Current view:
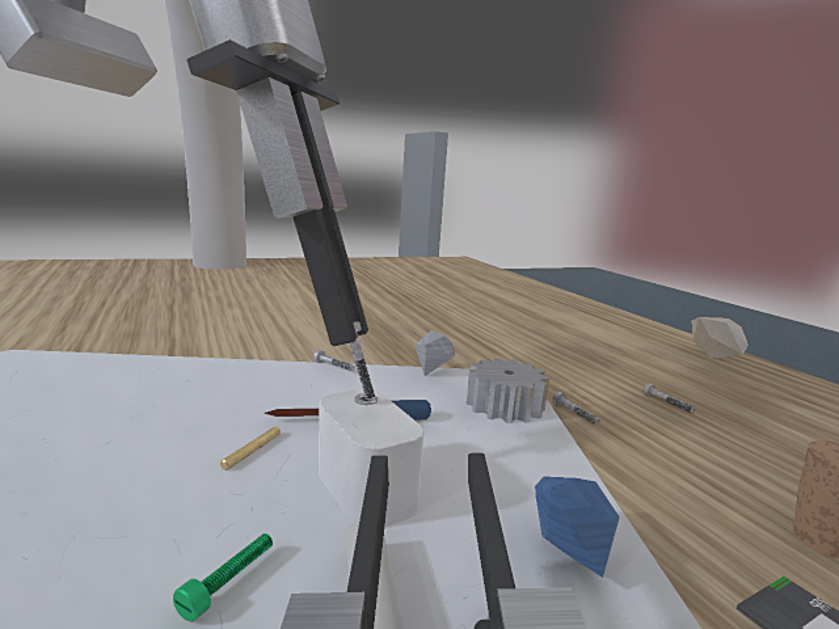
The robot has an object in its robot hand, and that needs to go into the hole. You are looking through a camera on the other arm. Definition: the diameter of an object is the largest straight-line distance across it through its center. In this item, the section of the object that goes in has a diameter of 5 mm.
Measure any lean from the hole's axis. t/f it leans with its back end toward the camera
false
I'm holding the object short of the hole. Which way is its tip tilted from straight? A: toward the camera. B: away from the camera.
A
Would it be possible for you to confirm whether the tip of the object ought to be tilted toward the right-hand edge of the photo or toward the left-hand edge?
It ought to be tilted toward the left-hand edge.
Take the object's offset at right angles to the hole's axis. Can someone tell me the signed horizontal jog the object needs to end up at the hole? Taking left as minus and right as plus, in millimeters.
-2.0 mm
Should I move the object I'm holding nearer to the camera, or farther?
I should move it farther.
